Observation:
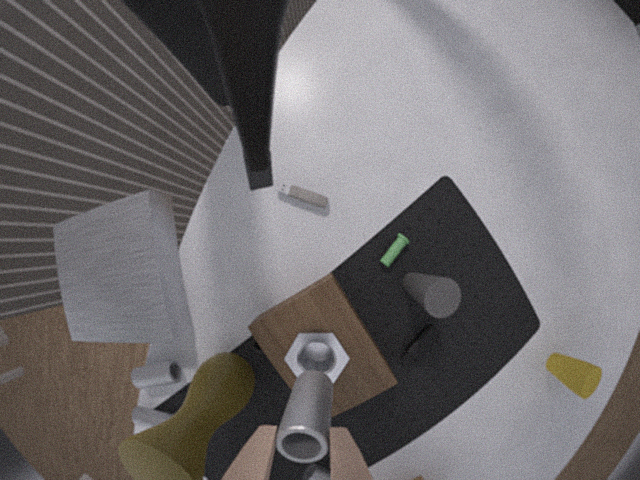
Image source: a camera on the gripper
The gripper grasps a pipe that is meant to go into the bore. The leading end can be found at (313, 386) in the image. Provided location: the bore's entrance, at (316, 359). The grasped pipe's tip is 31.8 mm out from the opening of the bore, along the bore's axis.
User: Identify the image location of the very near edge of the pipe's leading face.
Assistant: (315, 370)

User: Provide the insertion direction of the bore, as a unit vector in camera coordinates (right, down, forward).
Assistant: [0.03, 0.00, 1.00]

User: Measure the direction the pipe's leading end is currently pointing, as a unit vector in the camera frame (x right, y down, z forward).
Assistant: [0.08, -0.01, 1.00]

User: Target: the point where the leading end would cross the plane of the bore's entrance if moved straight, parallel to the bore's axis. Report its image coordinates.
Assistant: (316, 365)

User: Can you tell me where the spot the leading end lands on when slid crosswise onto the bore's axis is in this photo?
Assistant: (314, 379)

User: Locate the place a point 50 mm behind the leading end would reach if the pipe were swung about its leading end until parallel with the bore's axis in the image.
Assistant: (308, 435)

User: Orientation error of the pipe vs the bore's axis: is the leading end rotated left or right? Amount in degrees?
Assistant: Right, 3°

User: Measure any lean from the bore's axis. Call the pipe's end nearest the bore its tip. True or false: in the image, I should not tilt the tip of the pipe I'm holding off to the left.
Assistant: False

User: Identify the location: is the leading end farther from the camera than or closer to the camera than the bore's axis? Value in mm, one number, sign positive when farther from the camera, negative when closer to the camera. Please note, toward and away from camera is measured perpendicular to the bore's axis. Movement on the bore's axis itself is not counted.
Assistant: 5
